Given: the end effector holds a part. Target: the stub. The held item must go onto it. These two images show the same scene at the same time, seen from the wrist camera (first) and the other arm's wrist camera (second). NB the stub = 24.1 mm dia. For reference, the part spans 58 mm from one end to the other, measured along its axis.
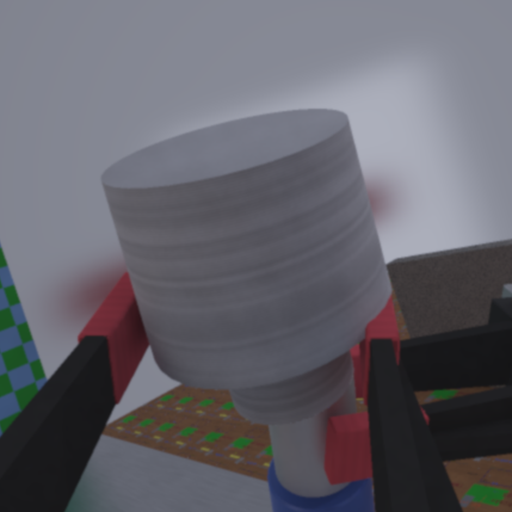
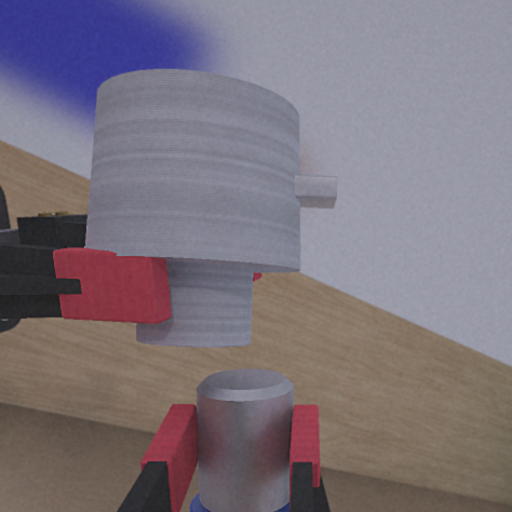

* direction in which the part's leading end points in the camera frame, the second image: [-0.04, 1.00, 0.04]
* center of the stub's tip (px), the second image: [245, 378]
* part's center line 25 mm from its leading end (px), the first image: [267, 286]
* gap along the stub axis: 8 mm

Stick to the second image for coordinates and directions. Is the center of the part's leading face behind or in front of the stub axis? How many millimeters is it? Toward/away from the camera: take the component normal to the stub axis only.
8 mm behind

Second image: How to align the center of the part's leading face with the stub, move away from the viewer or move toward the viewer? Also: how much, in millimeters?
8 mm toward

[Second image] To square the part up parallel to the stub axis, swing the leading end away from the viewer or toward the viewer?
away

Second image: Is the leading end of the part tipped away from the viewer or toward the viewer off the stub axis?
toward

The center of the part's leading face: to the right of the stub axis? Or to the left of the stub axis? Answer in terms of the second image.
left

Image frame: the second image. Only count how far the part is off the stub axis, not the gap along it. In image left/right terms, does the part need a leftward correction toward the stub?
No
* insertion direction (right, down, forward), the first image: [0.08, 0.95, 0.32]
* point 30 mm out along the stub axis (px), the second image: [243, 257]
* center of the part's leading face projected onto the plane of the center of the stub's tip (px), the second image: [195, 372]
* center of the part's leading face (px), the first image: [293, 380]
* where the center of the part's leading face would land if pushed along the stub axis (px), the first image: [297, 409]
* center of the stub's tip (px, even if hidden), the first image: [307, 369]
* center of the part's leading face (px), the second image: [194, 341]
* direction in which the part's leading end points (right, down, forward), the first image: [0.20, 0.93, 0.31]
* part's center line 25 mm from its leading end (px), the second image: [198, 244]
